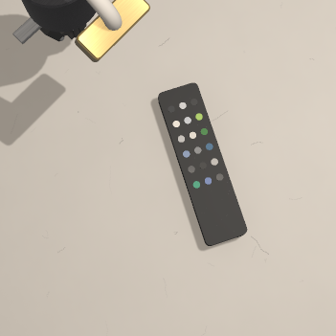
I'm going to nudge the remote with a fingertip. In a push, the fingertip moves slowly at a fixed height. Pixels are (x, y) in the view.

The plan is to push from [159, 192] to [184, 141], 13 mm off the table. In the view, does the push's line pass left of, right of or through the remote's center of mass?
Left of it

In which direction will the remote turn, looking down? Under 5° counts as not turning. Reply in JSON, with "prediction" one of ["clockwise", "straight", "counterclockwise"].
{"prediction": "clockwise"}
